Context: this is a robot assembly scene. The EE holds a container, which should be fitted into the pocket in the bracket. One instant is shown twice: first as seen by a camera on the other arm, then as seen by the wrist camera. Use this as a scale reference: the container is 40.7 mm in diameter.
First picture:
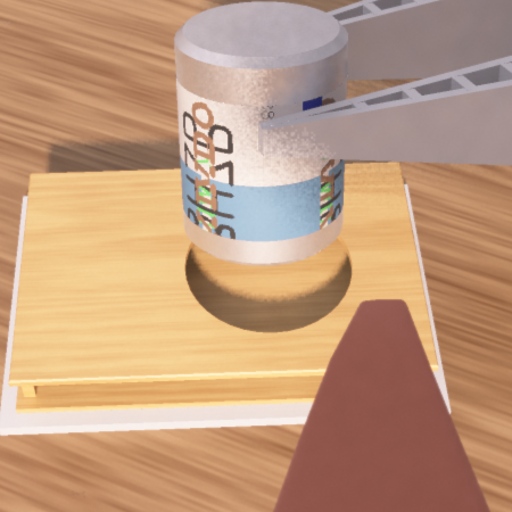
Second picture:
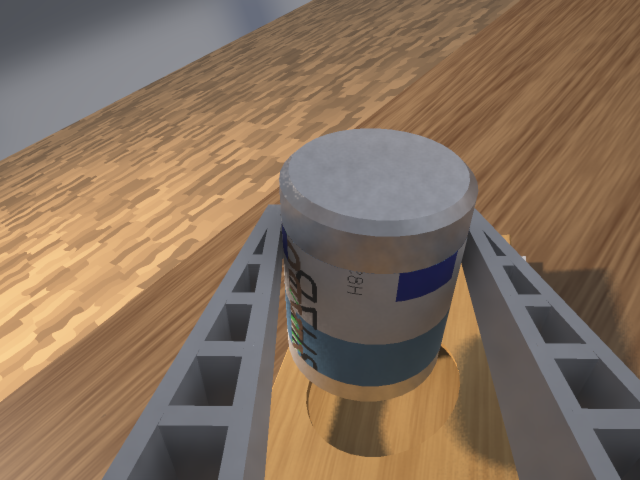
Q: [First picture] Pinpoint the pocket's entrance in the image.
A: (268, 265)

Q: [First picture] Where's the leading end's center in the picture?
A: (263, 228)

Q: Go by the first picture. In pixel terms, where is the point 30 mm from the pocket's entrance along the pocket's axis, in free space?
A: (270, 188)

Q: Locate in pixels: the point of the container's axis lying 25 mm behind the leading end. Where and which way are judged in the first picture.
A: (262, 140)

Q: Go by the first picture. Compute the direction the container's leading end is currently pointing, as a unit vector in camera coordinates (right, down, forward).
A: [0.02, 0.86, 0.51]

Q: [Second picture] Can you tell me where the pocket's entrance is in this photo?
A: (379, 383)

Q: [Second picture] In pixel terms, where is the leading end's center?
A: (362, 340)

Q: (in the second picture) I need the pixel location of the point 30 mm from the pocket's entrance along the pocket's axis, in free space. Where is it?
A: (351, 309)

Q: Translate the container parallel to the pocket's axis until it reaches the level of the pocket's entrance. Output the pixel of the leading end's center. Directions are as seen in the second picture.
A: (377, 378)

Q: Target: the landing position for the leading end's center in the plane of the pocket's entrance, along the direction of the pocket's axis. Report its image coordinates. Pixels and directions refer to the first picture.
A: (262, 268)

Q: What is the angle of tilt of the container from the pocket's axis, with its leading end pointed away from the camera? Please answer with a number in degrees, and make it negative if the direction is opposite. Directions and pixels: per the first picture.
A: -18.4

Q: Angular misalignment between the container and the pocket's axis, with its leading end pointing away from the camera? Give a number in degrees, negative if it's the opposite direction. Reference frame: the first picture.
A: -18.4

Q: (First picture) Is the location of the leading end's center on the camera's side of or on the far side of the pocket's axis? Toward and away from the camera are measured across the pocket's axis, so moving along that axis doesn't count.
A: Camera's side

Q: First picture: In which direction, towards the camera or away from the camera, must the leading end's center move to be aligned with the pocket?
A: Away

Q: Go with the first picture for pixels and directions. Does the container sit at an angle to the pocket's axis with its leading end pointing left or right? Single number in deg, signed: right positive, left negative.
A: 1.8

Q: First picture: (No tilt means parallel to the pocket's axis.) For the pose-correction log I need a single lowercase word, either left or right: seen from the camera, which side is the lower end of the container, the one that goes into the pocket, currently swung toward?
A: right
